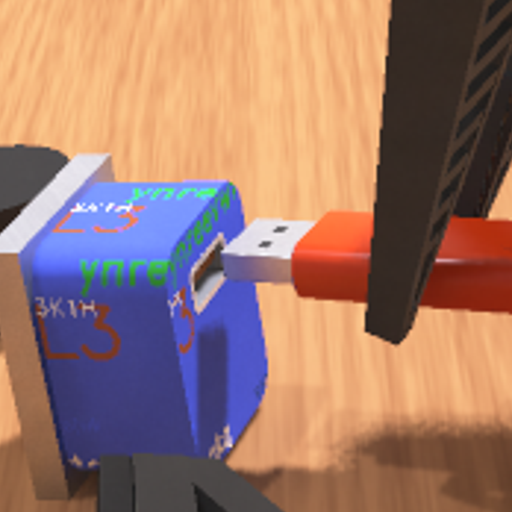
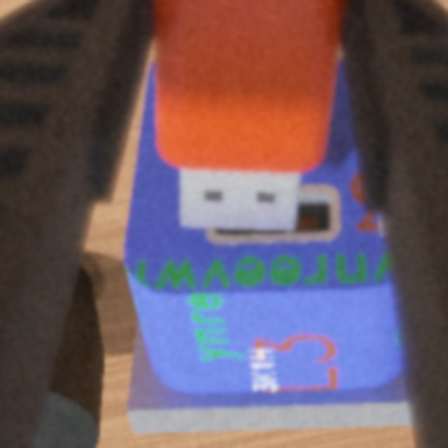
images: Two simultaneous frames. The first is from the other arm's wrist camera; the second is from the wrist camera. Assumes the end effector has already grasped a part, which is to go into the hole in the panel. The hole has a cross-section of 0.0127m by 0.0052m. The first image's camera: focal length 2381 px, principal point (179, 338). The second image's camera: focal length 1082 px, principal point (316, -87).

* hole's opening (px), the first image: (209, 272)
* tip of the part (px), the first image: (239, 248)
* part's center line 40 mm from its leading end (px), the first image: (498, 265)
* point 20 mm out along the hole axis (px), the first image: (340, 273)
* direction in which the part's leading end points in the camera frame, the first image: [-0.88, -0.08, 0.47]
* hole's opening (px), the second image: (273, 213)
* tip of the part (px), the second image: (238, 211)
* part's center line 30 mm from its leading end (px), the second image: (249, 9)
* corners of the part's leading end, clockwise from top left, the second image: (184, 192), (295, 196), (294, 231), (180, 227)
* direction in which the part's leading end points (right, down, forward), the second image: [-0.08, 0.77, 0.63]
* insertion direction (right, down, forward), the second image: [0.04, 0.77, 0.64]
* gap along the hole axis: 4 mm
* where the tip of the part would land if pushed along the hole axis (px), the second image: (241, 232)
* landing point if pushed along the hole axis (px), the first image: (215, 248)
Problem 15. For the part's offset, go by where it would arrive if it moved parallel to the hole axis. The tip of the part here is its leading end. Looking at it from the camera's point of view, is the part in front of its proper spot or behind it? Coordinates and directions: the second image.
front
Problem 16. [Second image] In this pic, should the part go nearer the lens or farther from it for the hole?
Farther
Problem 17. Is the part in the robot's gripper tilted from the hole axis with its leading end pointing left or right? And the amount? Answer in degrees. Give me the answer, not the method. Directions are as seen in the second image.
left, 6°
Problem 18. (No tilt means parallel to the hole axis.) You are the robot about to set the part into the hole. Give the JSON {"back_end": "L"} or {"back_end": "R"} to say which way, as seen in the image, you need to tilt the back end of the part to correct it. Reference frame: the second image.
{"back_end": "L"}
